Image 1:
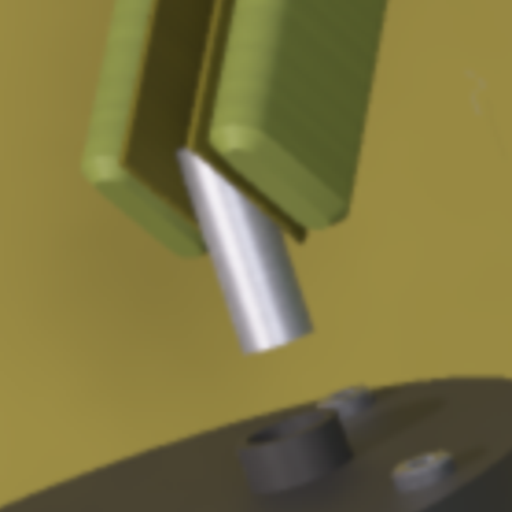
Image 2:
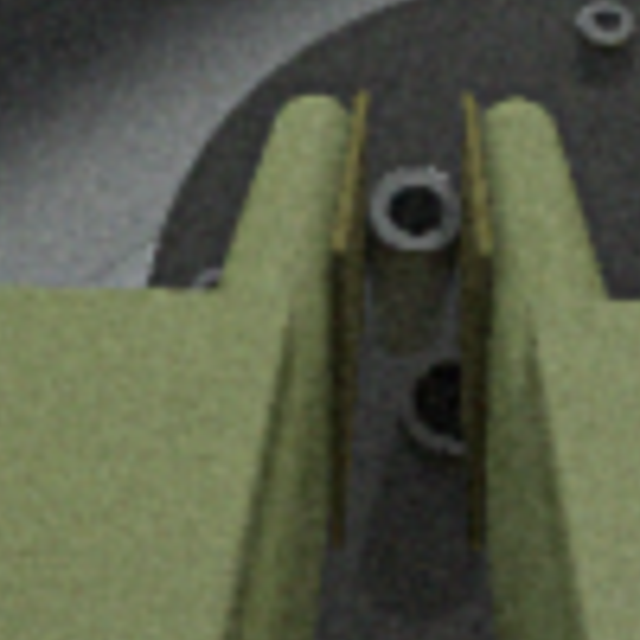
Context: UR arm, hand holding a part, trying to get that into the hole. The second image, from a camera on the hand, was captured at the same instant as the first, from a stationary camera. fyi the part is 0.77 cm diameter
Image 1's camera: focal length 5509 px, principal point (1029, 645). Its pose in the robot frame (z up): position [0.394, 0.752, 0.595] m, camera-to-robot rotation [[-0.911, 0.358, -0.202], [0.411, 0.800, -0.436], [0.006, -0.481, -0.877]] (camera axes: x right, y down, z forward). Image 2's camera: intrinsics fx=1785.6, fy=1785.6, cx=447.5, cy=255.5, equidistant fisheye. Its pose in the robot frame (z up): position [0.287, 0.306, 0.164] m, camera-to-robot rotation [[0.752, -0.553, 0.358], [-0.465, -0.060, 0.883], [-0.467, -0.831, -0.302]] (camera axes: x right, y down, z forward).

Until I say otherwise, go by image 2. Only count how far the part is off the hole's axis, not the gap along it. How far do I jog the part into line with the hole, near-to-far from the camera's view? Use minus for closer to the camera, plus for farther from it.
-3.1 mm

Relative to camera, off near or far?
Far

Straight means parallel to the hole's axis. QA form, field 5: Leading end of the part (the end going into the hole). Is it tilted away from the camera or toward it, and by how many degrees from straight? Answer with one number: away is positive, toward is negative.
6°

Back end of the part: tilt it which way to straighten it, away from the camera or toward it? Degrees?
Away from the camera, 6°

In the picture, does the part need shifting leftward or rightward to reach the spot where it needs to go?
It needs shifting rightward.

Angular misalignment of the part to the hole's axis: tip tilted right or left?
left

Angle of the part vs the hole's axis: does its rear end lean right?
yes

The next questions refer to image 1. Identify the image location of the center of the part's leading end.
(279, 342)

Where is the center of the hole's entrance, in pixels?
(286, 427)

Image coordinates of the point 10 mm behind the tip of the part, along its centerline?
(247, 248)

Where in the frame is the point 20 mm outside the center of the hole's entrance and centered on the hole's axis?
(220, 247)

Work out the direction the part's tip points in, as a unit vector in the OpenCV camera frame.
[0.30, 0.94, 0.16]

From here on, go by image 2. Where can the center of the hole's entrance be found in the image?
(457, 399)

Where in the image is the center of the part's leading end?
(402, 317)

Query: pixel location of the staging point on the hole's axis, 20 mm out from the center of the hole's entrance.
(465, 293)

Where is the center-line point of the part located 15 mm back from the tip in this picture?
(411, 245)

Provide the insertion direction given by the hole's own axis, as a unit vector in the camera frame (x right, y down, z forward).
[-0.03, 0.52, 0.86]

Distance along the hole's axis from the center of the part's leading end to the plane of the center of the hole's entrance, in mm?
9.7 mm

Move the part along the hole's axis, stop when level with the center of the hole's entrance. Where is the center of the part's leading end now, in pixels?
(402, 367)

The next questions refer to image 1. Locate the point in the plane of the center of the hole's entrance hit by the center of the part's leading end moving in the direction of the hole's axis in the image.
(310, 430)
